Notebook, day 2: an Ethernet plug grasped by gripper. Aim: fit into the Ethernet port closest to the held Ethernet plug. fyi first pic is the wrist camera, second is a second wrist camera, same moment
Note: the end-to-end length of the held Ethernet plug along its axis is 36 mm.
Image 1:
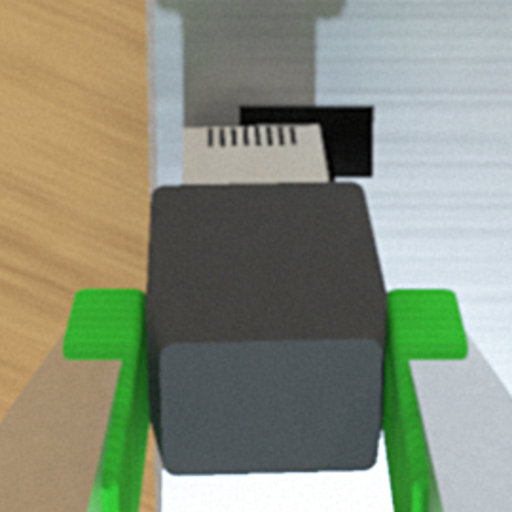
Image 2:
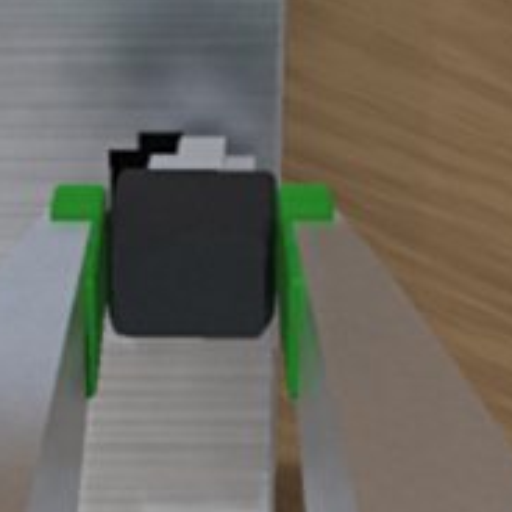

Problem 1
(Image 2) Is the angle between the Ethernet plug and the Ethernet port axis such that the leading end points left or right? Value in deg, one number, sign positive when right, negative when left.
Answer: 3
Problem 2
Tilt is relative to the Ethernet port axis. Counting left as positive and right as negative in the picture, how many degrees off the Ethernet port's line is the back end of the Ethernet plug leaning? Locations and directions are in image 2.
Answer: 3°
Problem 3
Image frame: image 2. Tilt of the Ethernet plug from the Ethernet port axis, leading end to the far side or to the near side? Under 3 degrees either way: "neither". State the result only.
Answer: Far side
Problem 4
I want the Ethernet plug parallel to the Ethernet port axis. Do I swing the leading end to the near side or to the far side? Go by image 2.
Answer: Near side
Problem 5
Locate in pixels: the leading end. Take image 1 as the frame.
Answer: [250, 160]
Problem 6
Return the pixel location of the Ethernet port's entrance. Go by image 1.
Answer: [306, 141]
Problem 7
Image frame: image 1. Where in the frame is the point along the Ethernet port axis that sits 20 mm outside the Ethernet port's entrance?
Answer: [313, 236]
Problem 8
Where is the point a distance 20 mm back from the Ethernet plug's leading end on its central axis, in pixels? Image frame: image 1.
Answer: [260, 281]
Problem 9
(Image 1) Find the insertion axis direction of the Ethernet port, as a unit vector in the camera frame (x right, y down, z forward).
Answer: [0.00, -0.25, 0.97]
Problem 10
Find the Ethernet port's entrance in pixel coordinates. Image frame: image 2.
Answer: [160, 176]
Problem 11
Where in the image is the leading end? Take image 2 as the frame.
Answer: [203, 182]
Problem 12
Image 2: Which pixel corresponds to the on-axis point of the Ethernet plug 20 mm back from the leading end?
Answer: [195, 235]
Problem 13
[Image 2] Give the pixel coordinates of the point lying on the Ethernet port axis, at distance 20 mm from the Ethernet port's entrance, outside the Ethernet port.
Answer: [157, 244]
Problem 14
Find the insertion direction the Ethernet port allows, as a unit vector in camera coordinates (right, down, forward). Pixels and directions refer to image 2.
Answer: [0.00, -0.39, 0.92]
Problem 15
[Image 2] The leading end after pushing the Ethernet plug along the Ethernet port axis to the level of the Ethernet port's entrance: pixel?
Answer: [203, 173]
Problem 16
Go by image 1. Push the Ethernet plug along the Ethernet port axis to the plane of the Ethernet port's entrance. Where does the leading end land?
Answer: [251, 146]
